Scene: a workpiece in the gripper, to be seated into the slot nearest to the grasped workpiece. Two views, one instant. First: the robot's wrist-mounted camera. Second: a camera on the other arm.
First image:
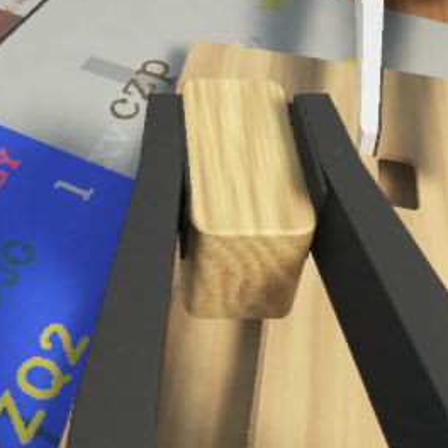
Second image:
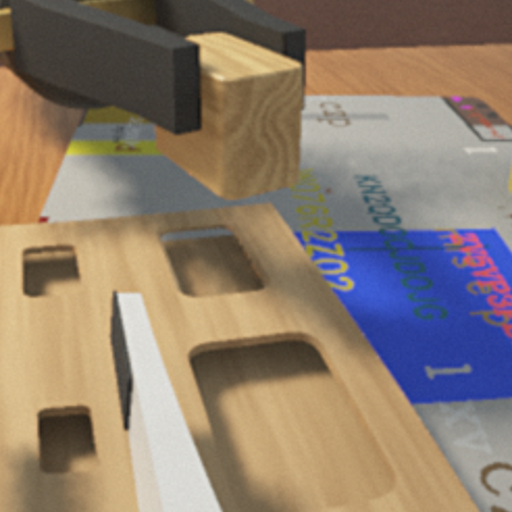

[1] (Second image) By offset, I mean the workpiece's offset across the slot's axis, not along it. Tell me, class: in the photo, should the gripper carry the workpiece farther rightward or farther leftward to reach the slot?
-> It should carry it farther leftward.
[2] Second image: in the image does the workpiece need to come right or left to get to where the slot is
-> left
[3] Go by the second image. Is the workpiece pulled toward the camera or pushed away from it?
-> pulled
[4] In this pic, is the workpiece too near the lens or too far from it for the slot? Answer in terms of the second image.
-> Too near
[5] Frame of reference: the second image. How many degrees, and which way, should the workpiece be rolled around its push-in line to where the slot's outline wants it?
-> 15° clockwise.
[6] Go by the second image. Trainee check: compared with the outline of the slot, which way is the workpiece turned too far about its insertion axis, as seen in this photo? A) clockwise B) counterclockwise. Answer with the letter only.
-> B
